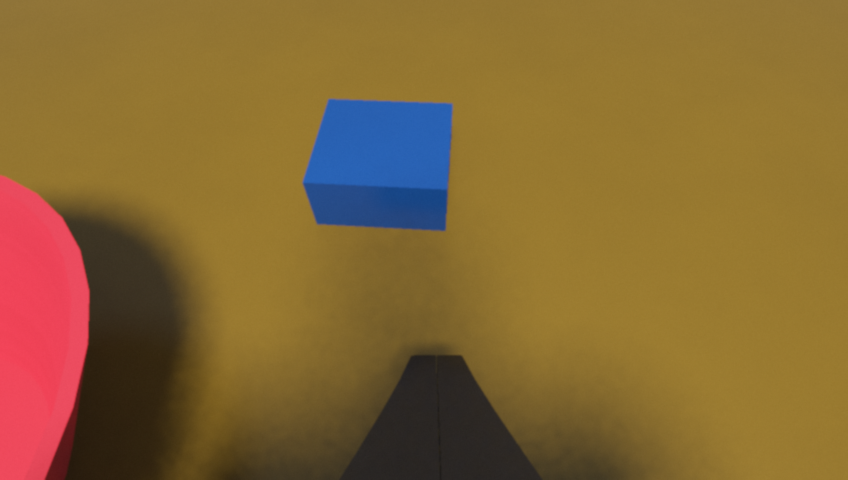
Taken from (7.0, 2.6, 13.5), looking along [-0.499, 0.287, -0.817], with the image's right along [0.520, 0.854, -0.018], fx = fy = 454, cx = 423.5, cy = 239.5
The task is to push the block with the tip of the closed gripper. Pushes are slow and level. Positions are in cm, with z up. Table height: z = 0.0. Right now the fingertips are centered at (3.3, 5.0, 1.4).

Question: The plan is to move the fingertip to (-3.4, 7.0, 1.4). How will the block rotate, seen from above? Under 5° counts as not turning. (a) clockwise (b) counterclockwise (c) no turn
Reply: c
